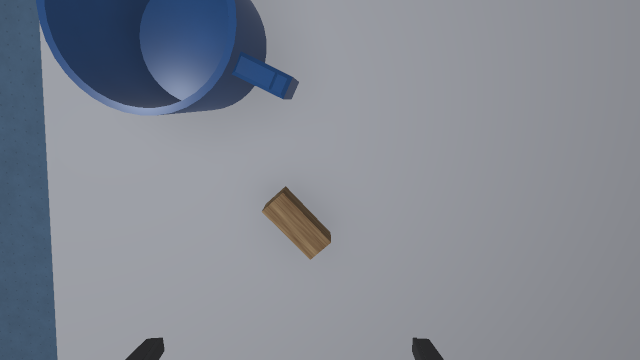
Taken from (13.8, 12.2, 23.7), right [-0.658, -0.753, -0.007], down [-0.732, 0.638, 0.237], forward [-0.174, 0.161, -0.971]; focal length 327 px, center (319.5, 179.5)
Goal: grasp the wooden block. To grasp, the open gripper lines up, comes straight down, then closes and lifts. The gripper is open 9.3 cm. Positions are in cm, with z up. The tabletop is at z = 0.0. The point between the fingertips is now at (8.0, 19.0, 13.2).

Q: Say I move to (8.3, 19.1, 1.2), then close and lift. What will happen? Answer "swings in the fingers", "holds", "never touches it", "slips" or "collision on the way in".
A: holds

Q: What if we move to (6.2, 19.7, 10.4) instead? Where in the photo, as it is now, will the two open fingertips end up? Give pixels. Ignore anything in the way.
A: (210, 333) and (406, 333)

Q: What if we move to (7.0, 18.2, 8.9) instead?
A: (229, 284) and (413, 284)

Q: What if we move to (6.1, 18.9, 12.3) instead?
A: (208, 355) and (435, 355)

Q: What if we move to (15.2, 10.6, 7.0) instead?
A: (231, 55) and (425, 54)
